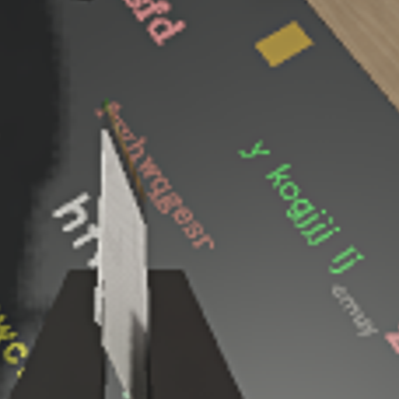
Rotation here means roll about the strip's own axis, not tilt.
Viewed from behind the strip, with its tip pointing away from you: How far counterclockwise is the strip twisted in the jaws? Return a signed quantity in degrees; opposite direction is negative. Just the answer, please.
20
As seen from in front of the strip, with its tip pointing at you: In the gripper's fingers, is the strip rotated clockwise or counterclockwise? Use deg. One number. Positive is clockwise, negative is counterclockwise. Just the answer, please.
20
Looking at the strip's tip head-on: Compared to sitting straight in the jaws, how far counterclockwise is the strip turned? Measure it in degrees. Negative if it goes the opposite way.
-20
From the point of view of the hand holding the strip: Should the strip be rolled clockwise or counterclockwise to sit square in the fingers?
Clockwise
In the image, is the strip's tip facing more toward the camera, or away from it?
Away
